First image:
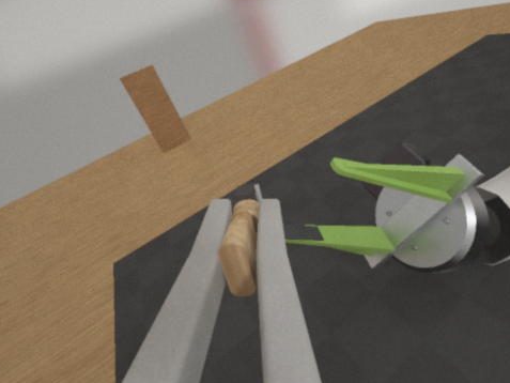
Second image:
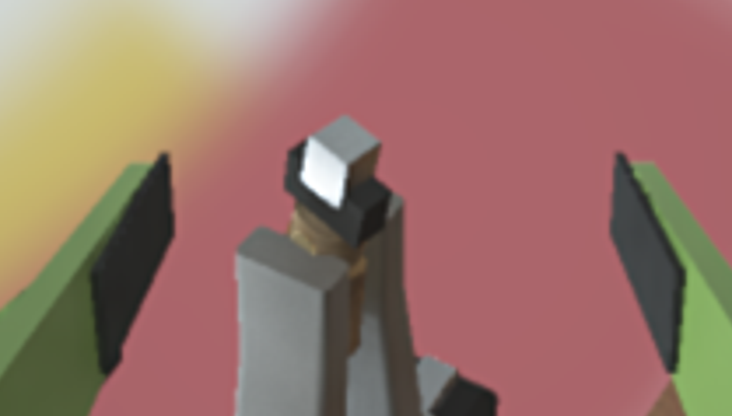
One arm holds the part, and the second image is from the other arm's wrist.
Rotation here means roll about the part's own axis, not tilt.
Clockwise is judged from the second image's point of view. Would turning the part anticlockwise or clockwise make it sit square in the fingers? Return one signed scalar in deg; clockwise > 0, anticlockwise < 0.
-12.2
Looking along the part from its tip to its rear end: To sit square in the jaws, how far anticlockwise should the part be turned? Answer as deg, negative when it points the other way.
12.2
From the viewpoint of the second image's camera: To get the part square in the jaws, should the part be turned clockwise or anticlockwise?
Anticlockwise
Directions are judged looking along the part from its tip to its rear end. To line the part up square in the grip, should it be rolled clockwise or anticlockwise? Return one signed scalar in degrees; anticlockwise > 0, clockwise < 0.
12.2
